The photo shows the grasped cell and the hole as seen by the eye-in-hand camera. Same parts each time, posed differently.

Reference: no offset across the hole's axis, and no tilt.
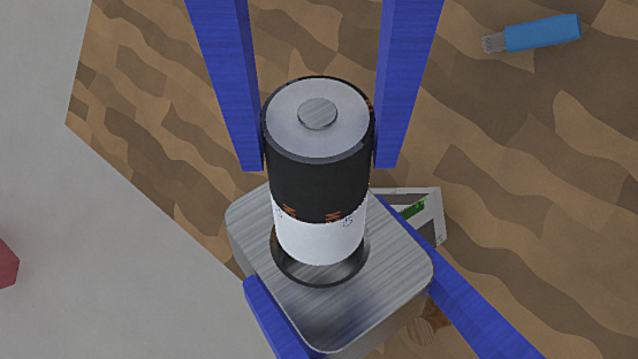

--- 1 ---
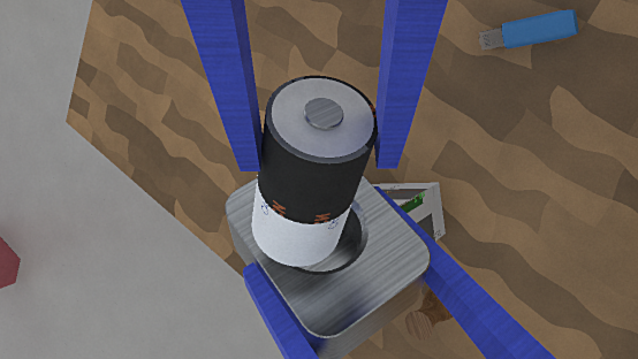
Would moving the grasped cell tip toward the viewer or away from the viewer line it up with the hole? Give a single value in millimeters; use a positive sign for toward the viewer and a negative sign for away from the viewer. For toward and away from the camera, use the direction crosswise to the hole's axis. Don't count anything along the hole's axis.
-4.6

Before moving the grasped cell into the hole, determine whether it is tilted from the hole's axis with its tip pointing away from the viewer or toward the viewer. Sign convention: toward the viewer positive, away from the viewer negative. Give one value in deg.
0

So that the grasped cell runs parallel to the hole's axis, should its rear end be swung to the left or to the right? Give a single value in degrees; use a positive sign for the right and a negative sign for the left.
-9
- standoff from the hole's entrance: 10.7 mm

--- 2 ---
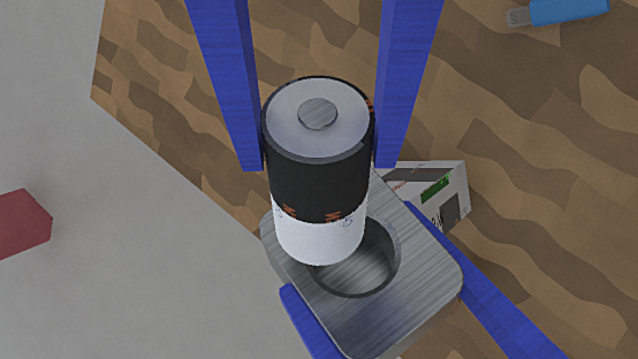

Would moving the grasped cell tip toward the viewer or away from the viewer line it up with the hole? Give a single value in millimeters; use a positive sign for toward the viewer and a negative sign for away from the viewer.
1.5

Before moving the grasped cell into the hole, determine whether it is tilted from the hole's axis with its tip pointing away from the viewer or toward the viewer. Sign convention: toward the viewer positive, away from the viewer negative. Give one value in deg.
5

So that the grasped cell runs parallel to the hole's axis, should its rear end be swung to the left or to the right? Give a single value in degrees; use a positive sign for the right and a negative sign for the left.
-3
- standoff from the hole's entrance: 17.4 mm

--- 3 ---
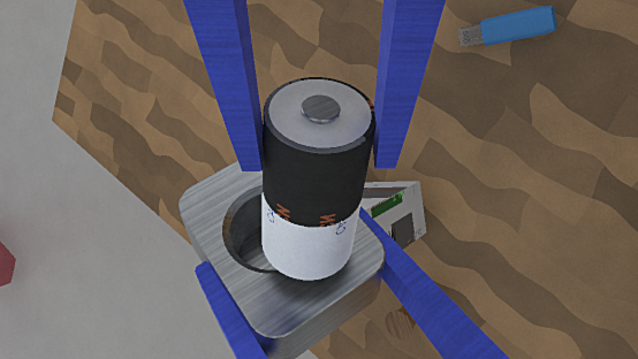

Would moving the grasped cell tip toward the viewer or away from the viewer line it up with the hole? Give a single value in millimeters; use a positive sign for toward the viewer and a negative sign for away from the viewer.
-9.7

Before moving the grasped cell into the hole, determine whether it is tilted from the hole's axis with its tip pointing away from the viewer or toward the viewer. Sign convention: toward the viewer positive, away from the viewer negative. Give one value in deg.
7

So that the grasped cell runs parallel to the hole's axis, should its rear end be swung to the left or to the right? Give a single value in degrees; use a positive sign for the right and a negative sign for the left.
-6
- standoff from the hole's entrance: 6.3 mm

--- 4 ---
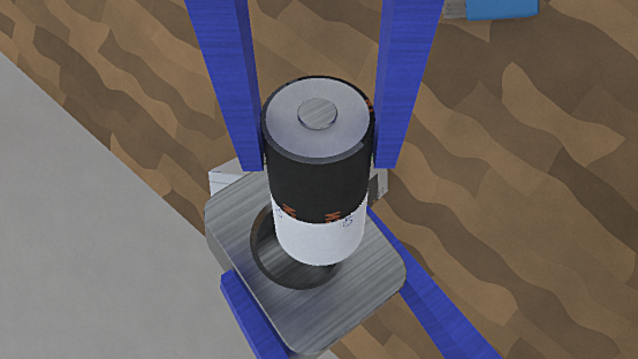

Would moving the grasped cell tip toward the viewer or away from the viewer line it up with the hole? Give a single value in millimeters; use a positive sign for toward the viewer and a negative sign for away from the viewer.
1.6

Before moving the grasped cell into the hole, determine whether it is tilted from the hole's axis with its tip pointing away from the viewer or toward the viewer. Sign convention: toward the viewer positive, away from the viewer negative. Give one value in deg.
6

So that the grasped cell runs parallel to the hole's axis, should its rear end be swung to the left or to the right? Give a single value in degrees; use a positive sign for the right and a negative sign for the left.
11
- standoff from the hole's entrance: 13.6 mm

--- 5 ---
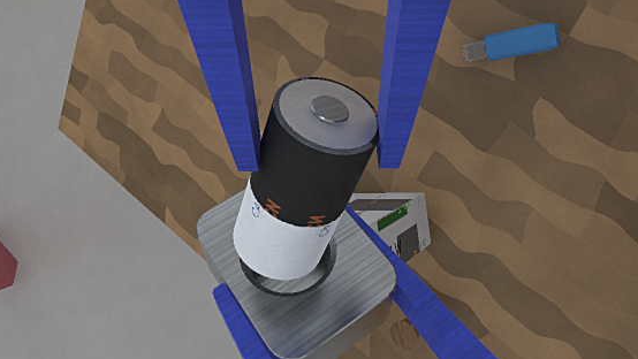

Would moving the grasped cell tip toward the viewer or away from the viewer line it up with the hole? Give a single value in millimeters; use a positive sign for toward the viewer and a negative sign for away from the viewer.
-5.9

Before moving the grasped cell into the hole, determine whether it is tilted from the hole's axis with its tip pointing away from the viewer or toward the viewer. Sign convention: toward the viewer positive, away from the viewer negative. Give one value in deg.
7

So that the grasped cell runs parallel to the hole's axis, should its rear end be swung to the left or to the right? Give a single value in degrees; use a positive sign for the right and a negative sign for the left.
-18
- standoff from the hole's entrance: 18.0 mm

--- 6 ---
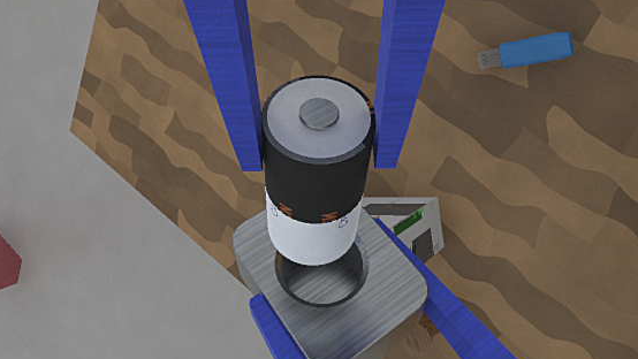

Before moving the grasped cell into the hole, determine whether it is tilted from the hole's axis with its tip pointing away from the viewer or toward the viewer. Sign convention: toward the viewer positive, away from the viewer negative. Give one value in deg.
0

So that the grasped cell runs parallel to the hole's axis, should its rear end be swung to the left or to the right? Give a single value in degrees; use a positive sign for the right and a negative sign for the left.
-3
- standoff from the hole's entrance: 24.7 mm

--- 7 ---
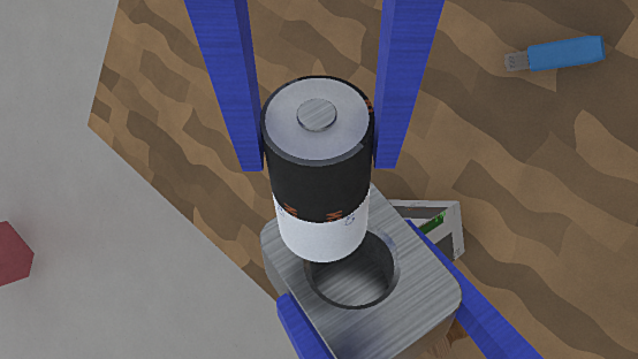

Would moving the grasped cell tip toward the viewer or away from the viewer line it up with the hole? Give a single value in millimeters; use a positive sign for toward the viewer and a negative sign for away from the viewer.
2.9

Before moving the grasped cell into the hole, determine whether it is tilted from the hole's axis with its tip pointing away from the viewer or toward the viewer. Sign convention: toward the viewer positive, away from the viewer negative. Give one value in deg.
-2

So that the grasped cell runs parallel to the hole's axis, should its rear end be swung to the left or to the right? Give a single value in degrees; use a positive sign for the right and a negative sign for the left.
1
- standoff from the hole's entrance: 20.0 mm
